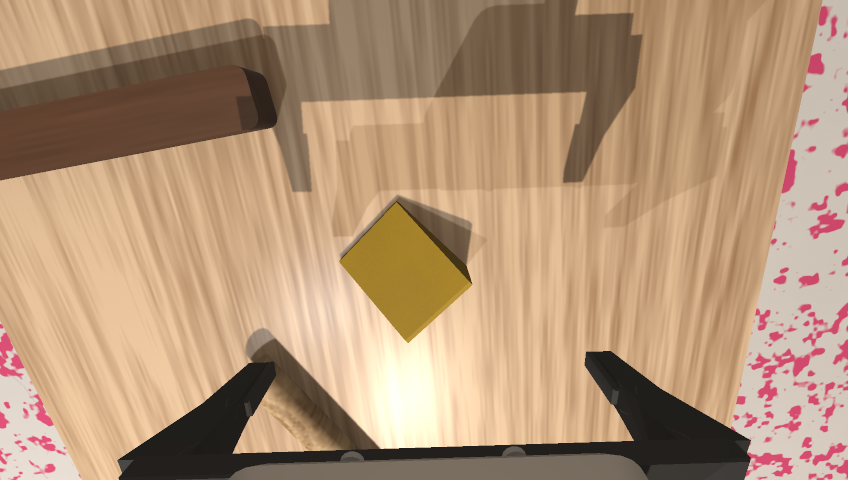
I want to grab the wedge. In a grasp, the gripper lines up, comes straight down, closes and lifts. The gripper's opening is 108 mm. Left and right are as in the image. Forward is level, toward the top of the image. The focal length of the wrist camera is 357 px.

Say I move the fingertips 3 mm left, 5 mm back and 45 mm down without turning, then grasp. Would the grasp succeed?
No

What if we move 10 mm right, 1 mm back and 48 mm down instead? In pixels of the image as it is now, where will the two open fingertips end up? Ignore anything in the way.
(336, 304) and (562, 297)

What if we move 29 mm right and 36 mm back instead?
(363, 446) and (647, 437)
